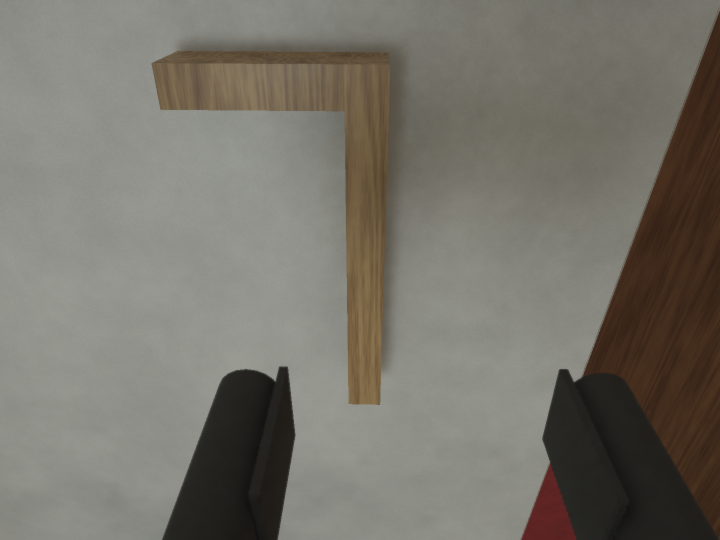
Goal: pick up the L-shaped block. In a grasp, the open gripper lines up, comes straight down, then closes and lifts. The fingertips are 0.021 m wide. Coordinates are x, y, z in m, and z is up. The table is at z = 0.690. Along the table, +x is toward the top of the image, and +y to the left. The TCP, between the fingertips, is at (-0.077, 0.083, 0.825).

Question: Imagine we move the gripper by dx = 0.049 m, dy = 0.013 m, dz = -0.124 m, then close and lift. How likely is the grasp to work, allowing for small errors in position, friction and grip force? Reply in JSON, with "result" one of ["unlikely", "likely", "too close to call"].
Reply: {"result": "unlikely"}

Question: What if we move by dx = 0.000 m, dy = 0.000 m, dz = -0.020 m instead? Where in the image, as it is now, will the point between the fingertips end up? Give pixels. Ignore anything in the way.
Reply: (414, 344)

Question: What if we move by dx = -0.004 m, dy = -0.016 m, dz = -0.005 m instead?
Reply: (485, 399)
